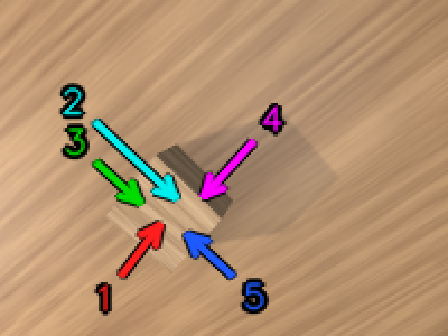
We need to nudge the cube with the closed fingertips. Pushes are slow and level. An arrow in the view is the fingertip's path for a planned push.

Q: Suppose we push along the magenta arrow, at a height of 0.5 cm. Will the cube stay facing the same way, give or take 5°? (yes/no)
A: no
